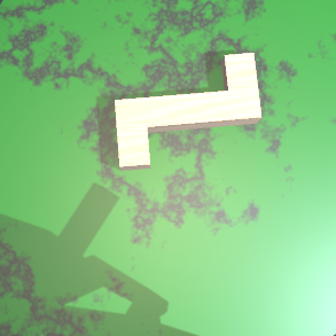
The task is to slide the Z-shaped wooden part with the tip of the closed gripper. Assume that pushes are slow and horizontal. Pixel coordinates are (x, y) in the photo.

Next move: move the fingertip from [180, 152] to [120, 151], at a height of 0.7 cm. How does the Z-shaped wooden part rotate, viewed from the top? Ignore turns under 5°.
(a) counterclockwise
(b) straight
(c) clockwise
c
